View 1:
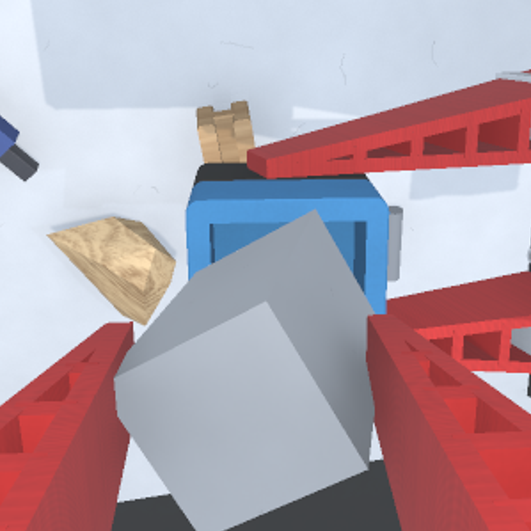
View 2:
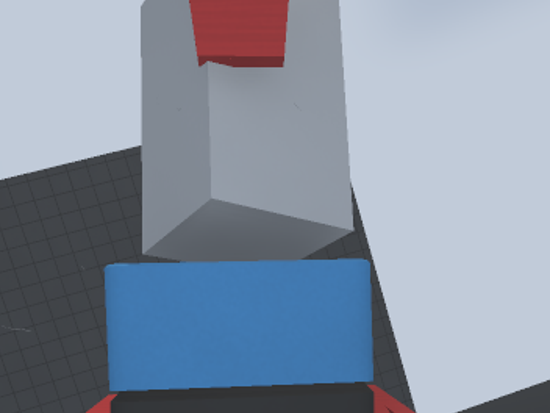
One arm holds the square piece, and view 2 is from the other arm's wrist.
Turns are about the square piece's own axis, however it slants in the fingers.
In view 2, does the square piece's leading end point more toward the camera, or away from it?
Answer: toward

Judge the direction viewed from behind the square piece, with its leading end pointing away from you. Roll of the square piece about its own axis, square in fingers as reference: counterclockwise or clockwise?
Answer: counterclockwise
